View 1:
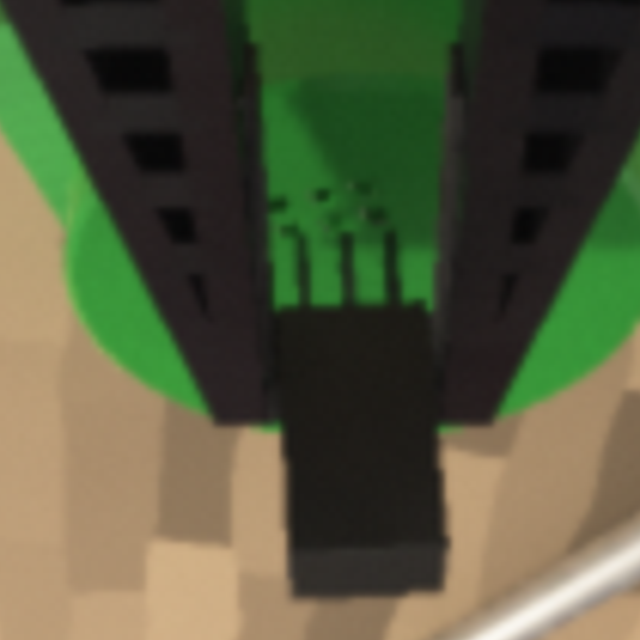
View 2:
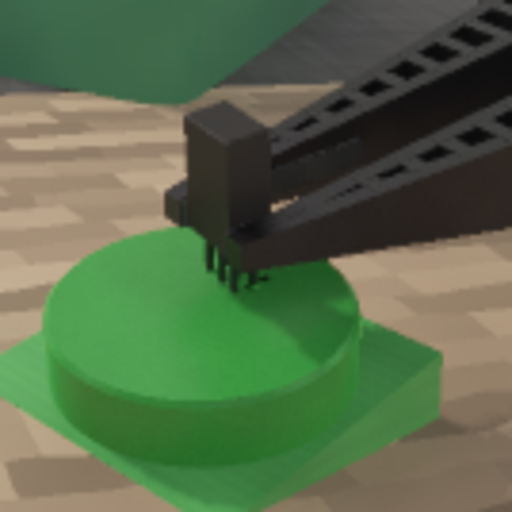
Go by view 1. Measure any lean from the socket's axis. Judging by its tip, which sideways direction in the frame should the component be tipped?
Right
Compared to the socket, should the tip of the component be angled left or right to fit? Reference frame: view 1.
Right.
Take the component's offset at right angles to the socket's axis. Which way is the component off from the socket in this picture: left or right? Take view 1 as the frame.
right
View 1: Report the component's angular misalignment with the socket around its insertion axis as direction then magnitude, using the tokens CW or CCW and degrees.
CW 14
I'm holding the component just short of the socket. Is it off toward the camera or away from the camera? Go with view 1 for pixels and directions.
It's off away from the camera.
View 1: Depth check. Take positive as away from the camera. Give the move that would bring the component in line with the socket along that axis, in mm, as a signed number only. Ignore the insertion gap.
-3.0
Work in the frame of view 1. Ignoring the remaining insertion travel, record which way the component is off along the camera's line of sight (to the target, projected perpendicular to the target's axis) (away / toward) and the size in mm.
Away, 3.0 mm
